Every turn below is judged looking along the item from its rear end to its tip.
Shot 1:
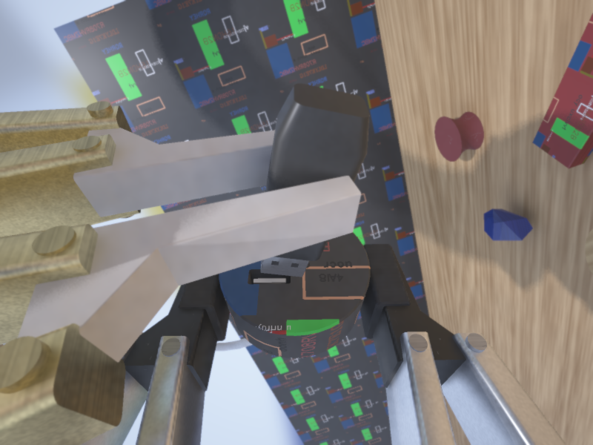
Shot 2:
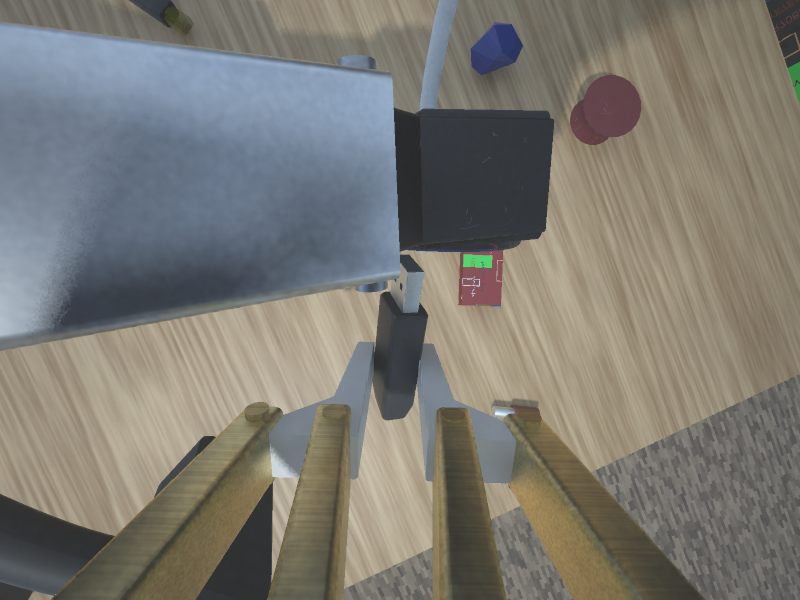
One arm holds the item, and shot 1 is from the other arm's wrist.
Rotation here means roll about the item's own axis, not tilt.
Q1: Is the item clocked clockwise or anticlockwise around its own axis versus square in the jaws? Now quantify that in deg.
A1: 17° clockwise
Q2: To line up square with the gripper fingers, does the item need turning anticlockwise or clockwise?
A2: anticlockwise
